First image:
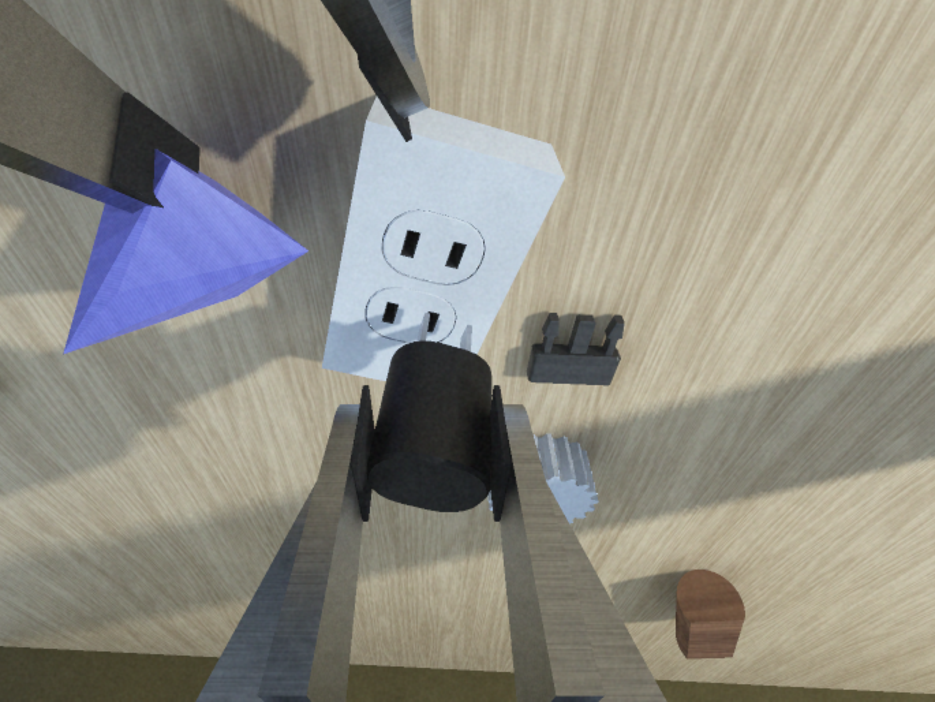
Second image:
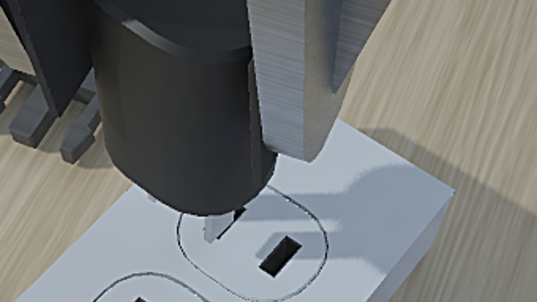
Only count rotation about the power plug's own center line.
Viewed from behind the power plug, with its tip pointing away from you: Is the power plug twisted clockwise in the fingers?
yes
